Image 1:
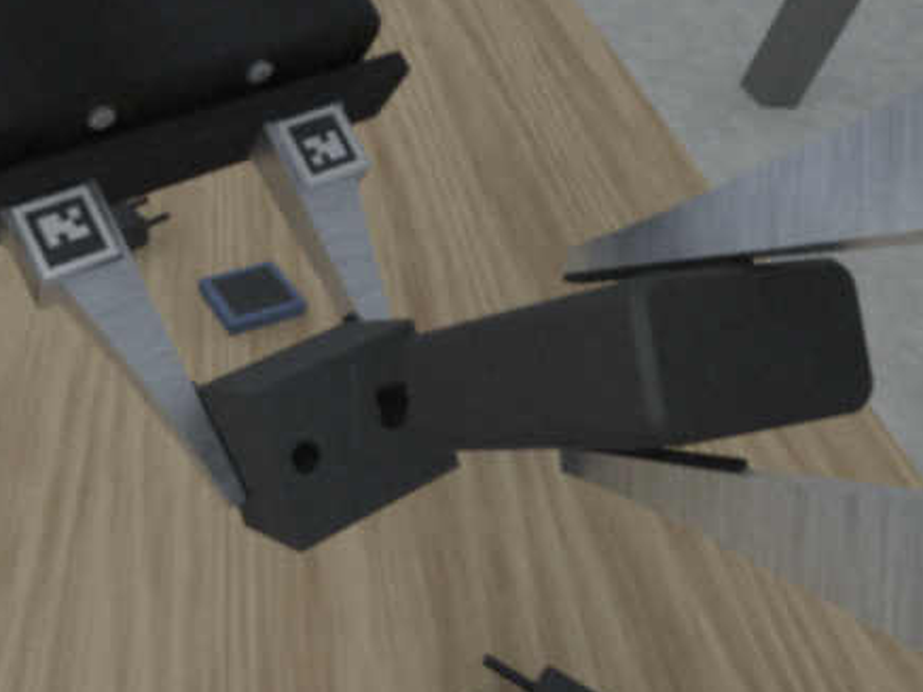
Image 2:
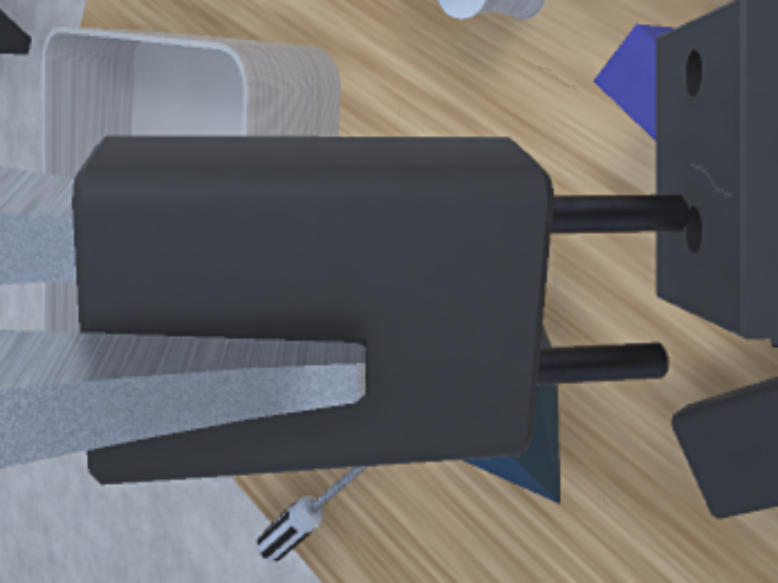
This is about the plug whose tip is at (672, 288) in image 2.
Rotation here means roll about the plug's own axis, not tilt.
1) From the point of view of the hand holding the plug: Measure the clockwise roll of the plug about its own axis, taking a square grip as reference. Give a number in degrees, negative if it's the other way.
-7.0
